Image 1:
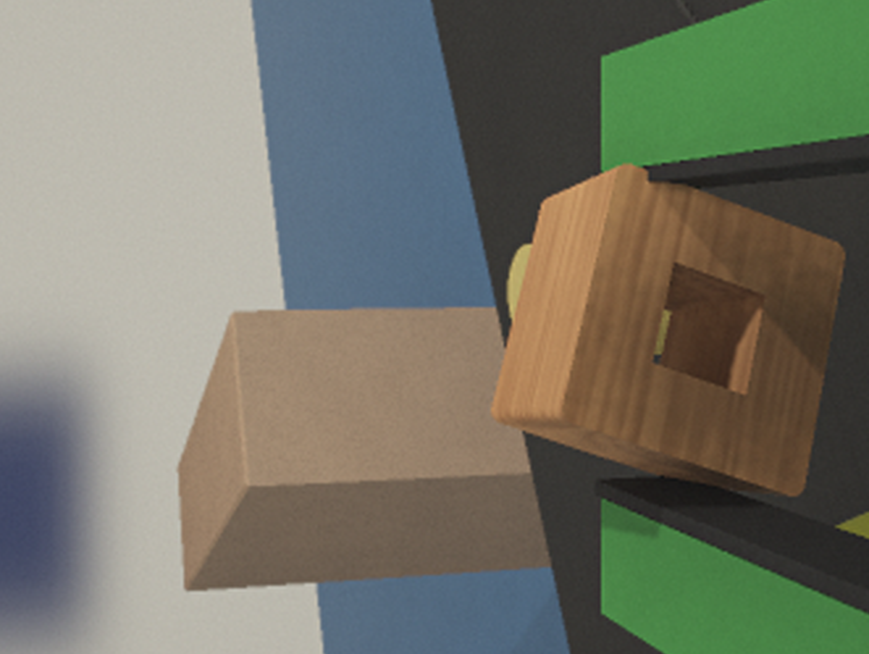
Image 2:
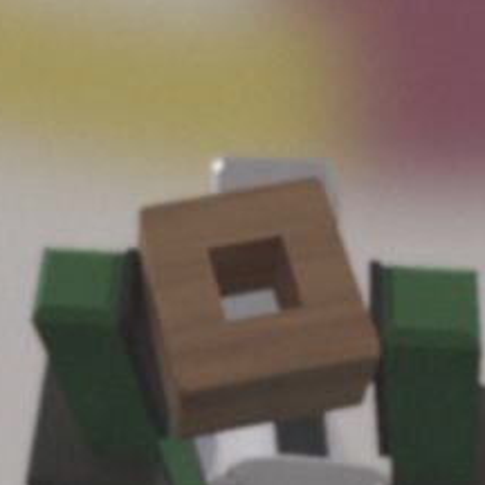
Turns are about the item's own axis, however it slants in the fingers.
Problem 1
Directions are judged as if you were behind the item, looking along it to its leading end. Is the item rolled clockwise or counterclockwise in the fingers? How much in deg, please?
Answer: clockwise, 19 deg
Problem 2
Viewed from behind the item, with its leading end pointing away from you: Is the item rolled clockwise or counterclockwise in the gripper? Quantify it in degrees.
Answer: clockwise, 19 deg
